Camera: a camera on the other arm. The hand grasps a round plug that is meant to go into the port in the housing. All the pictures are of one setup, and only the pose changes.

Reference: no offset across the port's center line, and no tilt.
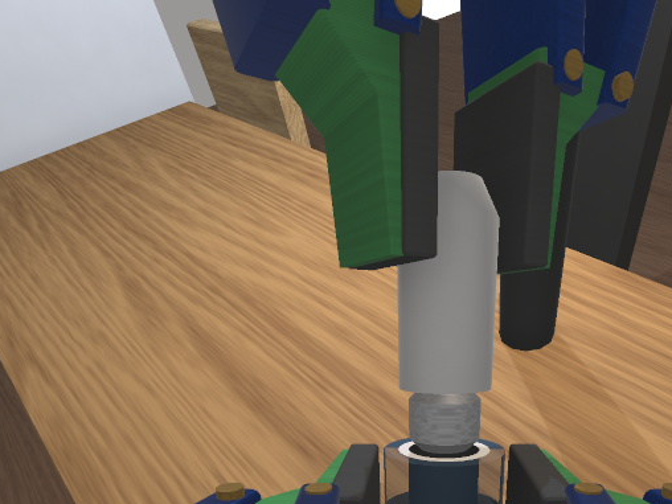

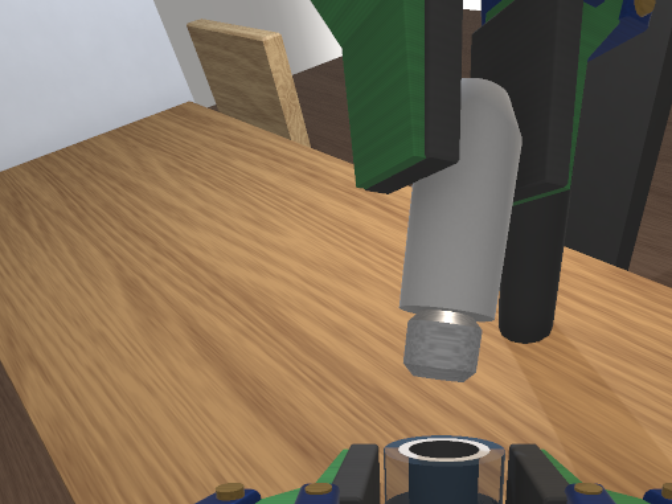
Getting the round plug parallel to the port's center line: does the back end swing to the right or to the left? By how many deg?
7° left
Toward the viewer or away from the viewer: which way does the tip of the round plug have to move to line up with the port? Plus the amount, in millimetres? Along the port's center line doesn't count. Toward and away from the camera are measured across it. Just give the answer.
0 mm
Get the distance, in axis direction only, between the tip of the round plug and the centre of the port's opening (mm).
16

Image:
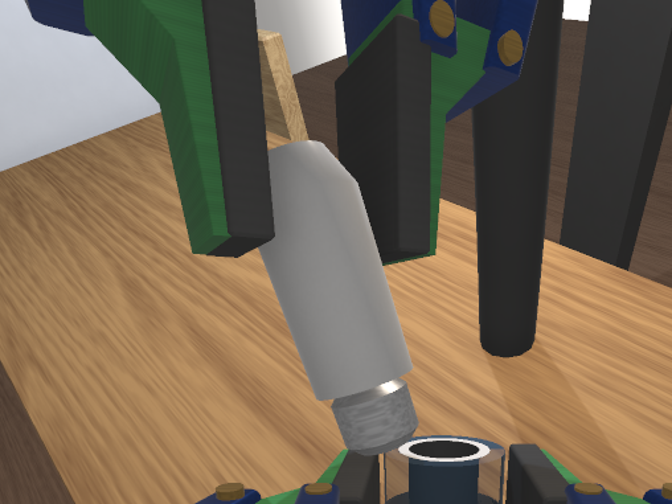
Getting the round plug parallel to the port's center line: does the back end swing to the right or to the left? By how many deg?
17° right
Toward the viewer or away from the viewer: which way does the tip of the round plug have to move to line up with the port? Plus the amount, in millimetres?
9 mm away
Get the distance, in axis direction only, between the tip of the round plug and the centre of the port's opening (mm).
3

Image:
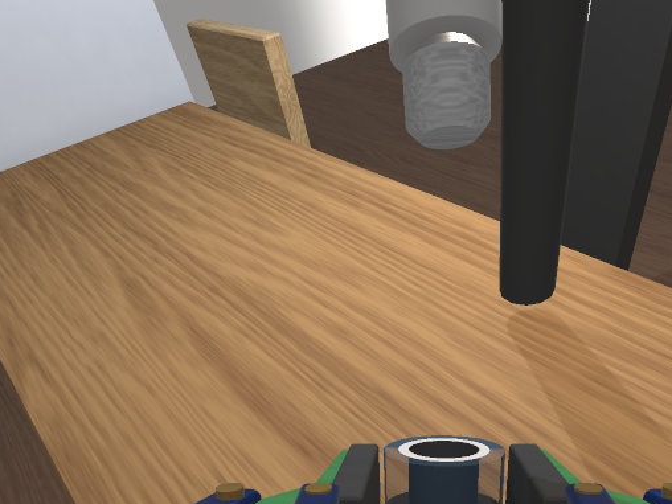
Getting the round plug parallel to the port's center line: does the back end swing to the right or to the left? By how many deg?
4° right
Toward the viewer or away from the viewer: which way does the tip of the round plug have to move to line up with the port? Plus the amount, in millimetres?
0 mm
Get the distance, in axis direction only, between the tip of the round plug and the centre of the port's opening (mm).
63

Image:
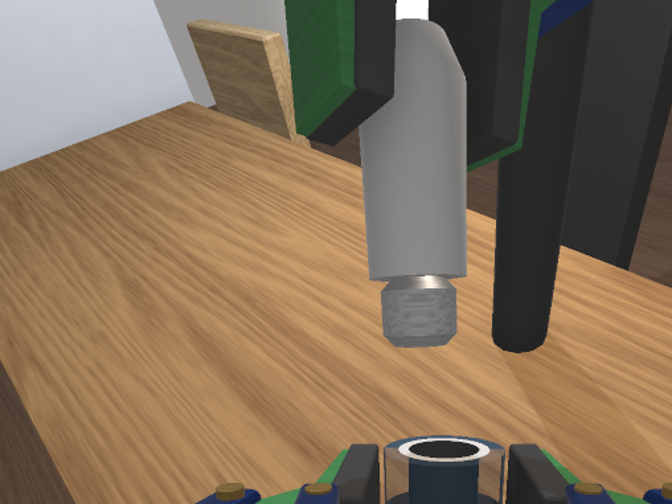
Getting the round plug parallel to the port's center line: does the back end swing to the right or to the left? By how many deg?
2° right
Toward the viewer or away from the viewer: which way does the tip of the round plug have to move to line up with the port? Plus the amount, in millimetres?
2 mm toward
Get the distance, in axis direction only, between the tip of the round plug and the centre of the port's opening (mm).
24

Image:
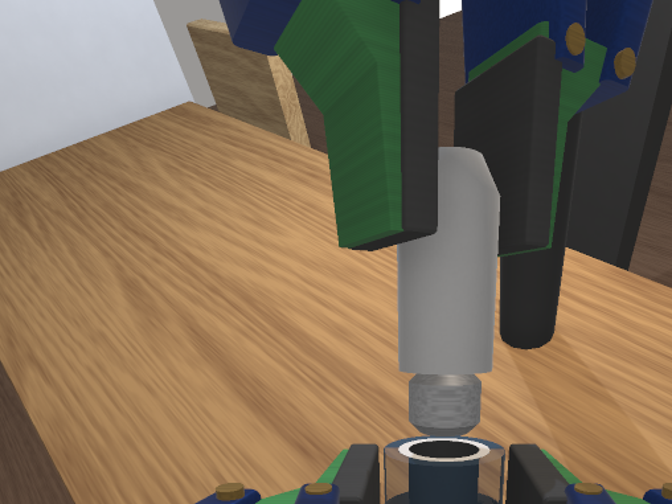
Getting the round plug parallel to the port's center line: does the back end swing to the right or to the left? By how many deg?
0°
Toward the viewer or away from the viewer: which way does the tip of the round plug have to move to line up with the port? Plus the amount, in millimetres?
0 mm
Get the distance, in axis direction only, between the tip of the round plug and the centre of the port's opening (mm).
4

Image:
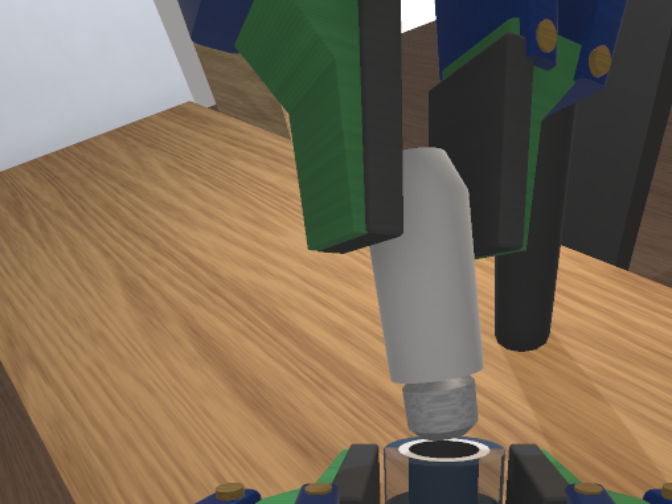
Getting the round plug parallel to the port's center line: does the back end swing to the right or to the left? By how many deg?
8° right
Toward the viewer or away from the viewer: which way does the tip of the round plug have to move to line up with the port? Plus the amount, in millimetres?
0 mm
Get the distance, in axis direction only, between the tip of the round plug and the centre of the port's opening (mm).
4

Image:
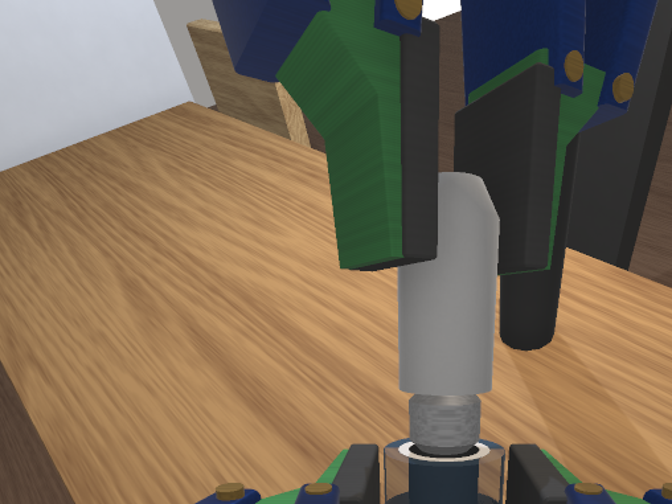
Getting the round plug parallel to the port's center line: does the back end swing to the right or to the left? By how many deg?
0°
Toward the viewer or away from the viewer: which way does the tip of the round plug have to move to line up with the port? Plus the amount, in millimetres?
0 mm
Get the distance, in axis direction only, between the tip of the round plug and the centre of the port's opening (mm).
0
